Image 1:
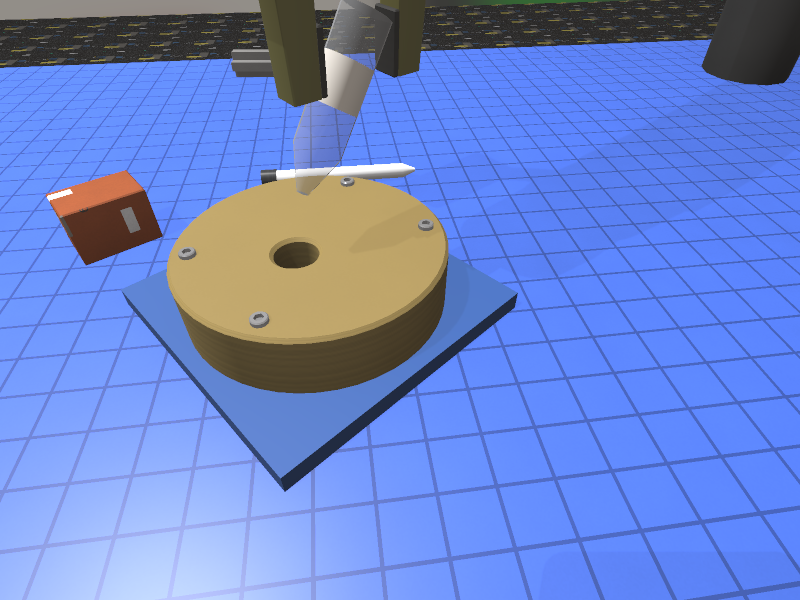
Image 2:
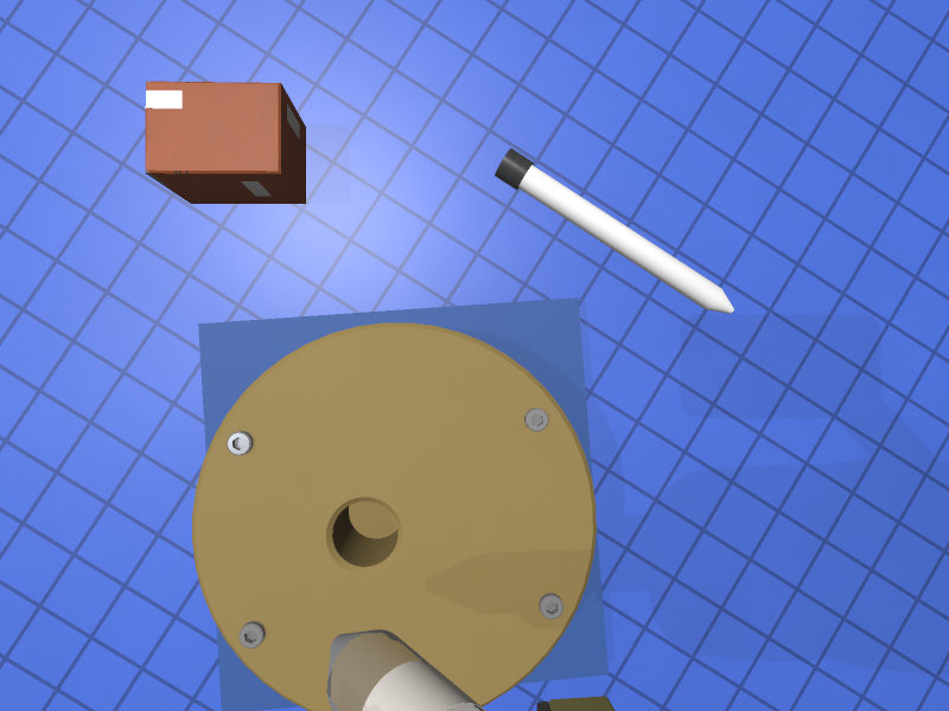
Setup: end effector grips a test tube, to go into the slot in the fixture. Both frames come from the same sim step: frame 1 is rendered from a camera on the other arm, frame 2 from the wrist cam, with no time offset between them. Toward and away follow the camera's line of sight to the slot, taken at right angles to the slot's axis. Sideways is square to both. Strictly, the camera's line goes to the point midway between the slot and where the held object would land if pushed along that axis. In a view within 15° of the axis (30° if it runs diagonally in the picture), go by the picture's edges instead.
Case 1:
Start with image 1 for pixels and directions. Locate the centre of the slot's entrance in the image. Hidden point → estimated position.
(295,252)
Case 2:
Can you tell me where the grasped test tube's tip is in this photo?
(302,193)
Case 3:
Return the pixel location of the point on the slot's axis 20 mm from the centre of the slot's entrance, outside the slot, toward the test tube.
(287,206)
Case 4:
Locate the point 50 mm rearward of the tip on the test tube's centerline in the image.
(359,33)
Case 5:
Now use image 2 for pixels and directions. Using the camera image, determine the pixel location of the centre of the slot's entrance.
(364,535)
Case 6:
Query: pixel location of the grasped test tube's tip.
(340,644)
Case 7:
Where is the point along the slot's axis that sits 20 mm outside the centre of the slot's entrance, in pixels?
(351,562)
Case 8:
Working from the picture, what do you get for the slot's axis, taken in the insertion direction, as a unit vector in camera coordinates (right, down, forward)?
[-0.04, 0.03, 1.00]
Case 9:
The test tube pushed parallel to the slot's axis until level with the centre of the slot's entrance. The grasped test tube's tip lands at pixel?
(363,583)
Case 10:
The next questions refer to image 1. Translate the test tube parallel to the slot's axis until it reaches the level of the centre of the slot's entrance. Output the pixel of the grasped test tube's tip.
(313,268)
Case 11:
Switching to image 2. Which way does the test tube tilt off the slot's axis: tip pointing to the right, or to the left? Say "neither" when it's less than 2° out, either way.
Left
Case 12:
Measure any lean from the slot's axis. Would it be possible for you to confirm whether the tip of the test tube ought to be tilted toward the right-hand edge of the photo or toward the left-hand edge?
It ought to be tilted toward the right-hand edge.
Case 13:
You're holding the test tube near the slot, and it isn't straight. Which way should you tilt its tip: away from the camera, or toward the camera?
toward
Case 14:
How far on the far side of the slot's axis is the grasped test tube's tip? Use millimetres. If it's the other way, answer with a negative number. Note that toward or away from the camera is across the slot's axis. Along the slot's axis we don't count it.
+11.7
